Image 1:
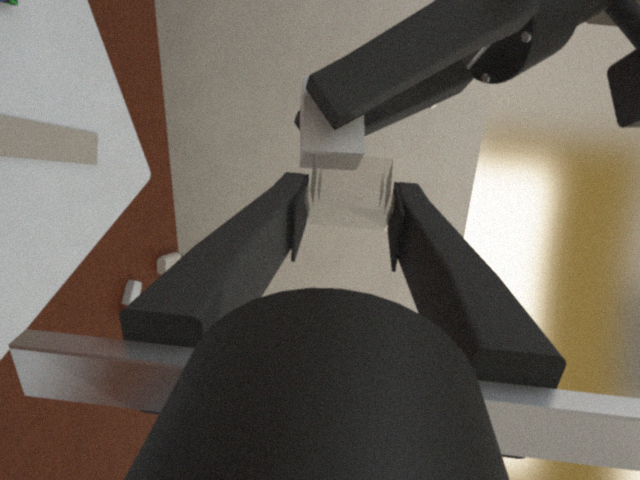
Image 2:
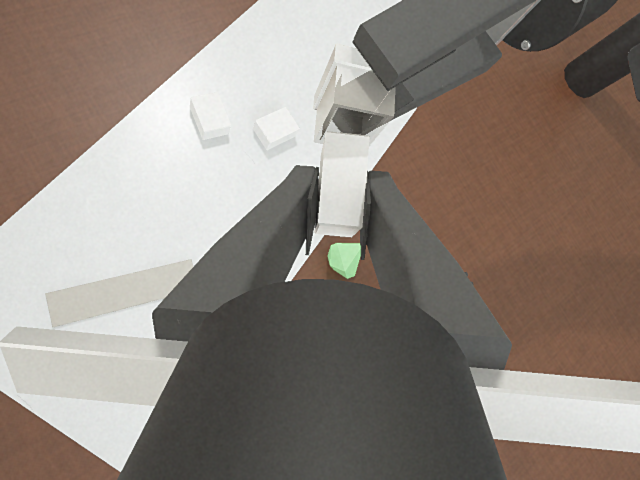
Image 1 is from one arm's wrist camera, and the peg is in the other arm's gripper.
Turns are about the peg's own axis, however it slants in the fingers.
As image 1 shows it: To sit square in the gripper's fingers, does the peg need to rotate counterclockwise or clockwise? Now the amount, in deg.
clockwise, 5.5°
